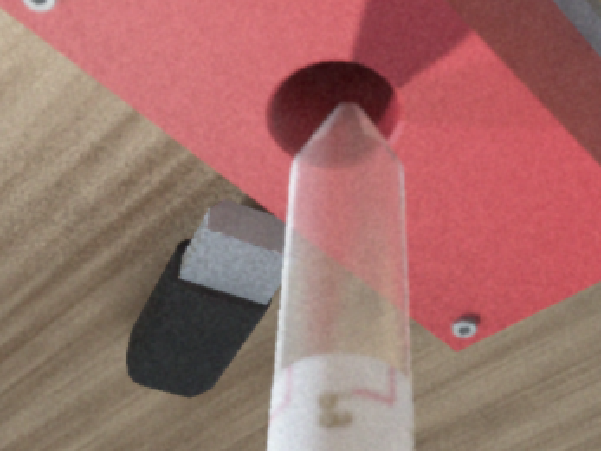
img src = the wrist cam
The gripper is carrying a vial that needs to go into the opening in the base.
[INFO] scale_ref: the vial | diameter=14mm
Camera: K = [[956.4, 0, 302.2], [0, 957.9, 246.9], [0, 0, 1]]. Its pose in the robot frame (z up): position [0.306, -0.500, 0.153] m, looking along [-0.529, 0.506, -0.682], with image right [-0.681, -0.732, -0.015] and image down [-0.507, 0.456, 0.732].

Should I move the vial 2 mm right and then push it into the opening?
No. That move goes the wrong way. Move the vial 2 mm left. Then slide it straight in.
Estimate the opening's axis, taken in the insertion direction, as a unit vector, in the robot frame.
[0.00, 0.00, -1.00]
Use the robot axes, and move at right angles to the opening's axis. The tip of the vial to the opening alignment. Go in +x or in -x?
+x
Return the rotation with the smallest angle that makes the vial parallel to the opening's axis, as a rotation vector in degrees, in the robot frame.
[1, -2, 0]
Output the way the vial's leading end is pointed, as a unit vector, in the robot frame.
[-0.03, -0.02, -1.00]
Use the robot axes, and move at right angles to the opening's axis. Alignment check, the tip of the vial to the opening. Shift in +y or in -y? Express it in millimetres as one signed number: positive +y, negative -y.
+2
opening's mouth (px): (335, 116)
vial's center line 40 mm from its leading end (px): (343, 350)
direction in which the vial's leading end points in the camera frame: [0.05, -0.72, 0.69]
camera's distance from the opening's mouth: 13.1 cm
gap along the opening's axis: 0 mm
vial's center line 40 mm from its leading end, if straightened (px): (355, 353)
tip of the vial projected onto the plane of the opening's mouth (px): (348, 112)
